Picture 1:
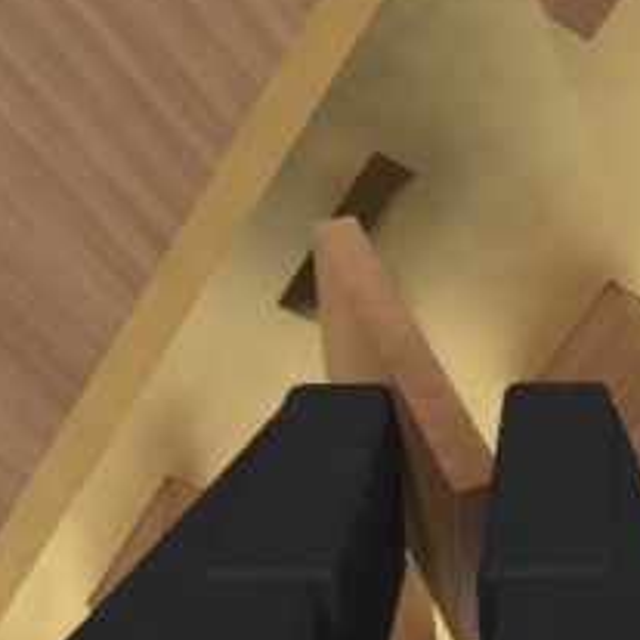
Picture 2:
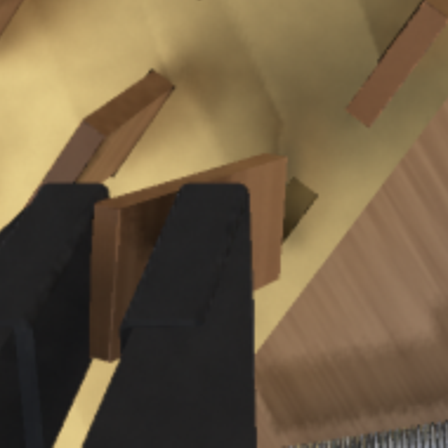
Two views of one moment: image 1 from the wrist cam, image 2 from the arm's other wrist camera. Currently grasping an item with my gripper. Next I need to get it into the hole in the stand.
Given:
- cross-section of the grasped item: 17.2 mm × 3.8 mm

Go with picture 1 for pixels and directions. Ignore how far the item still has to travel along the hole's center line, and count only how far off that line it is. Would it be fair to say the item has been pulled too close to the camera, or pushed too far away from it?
pushed
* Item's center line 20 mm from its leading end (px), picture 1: x=410, y=433
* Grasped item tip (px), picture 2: x=272, y=215
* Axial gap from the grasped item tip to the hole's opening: 0.3 cm
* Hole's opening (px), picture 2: x=272, y=231
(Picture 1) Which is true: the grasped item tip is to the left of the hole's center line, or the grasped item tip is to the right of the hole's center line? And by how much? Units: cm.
0.1 cm left
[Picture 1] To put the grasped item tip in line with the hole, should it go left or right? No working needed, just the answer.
Right
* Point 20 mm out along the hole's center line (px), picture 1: x=350, y=345
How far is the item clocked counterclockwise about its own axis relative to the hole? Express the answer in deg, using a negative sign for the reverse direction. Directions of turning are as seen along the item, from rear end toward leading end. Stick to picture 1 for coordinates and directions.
35
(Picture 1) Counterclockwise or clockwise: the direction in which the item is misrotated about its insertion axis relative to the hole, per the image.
counterclockwise
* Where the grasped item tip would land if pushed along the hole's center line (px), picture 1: x=337, y=280
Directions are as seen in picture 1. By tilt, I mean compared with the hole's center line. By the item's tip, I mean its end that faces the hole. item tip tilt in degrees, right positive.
-16
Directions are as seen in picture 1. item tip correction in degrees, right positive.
16
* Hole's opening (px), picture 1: x=346, y=240
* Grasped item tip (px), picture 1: x=338, y=296
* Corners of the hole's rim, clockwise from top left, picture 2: x=293, y=176, x=318, y=195, x=252, y=285, x=227, y=266
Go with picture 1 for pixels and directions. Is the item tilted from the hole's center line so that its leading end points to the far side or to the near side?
Near side
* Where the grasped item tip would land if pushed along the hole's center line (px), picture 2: x=279, y=205
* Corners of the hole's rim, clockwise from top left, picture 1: x=374, y=149, x=418, y=174, x=319, y=326, x=275, y=304
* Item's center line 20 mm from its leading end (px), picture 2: x=186, y=249
